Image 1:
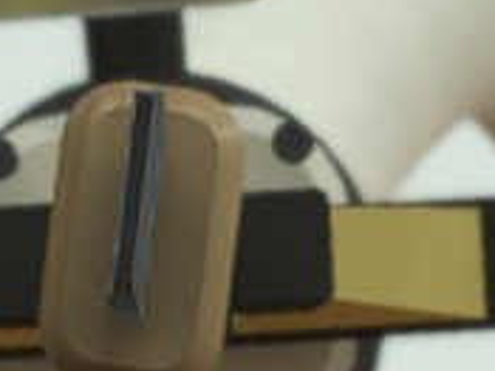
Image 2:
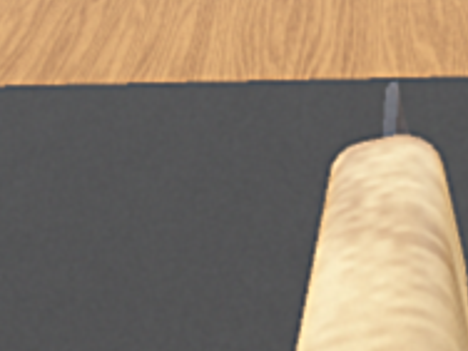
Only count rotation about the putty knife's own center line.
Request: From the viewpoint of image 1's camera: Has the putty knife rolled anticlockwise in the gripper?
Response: No
